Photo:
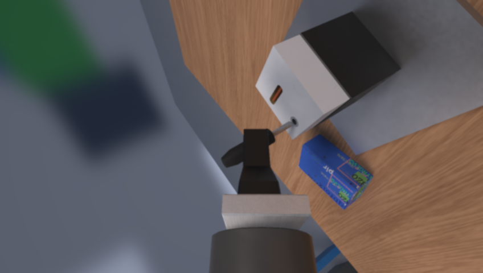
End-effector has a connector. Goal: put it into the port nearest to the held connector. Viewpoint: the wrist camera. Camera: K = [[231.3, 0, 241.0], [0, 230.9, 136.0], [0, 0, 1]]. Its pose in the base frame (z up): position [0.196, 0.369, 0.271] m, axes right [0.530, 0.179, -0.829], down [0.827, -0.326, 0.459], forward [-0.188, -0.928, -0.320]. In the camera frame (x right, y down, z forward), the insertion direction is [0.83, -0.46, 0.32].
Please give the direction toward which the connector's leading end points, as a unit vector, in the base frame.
[-0.01, 0.00, -1.00]
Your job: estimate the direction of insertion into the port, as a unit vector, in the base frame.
[0.00, 0.00, -1.00]
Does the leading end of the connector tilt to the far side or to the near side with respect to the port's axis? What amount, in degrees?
0 deg
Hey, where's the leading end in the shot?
[290, 123]
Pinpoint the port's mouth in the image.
[294, 121]
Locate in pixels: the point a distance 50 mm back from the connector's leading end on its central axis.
[228, 159]
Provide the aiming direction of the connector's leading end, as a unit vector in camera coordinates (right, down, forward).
[0.82, -0.46, 0.32]
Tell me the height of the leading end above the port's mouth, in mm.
3.0 mm
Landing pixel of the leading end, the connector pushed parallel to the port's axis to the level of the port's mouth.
[294, 121]
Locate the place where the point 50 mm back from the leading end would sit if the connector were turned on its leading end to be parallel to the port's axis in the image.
[228, 159]
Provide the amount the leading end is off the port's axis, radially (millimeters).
0.2 mm
